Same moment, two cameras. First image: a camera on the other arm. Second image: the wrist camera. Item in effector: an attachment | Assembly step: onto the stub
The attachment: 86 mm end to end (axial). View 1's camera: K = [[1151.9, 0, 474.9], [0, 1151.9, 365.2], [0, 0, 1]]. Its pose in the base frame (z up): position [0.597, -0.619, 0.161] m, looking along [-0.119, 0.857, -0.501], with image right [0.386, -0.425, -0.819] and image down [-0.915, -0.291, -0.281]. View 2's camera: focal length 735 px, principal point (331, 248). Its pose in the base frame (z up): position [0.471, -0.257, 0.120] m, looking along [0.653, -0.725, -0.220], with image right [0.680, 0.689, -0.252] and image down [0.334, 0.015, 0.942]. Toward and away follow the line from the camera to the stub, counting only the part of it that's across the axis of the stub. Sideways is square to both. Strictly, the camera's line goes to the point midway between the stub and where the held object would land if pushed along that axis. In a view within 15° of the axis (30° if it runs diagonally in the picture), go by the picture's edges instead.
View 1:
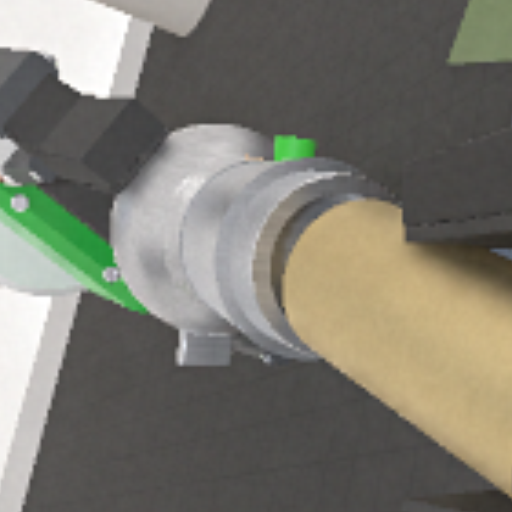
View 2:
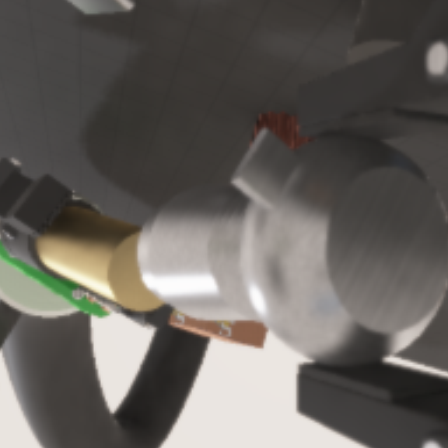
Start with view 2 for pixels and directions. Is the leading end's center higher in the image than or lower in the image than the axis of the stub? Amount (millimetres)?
Higher, 10 mm
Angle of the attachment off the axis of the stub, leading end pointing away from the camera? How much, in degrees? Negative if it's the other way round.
7
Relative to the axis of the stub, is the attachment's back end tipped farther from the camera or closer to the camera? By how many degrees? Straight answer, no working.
Closer, 7°
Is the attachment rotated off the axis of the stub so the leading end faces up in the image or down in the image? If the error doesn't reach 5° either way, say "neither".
Down
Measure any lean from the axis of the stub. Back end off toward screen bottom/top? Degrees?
Toward screen top, 8°
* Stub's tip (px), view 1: (359, 280)
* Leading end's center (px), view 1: (341, 268)
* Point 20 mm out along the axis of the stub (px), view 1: (302, 246)
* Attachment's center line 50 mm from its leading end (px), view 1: (250, 240)
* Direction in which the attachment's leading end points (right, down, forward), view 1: [0.48, 0.19, -0.86]
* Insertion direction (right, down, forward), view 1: [0.55, 0.34, -0.77]
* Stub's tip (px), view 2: (146, 271)
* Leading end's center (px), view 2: (191, 252)
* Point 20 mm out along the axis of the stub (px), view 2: (178, 284)
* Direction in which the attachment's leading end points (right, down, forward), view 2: [-0.60, 0.01, 0.80]
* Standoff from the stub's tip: 22 mm
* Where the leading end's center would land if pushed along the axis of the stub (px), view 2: (154, 240)
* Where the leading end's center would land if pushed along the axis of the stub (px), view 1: (406, 306)
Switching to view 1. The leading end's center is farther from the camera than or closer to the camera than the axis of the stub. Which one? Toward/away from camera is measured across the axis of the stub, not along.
Farther
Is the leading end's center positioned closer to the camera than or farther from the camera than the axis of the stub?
Farther
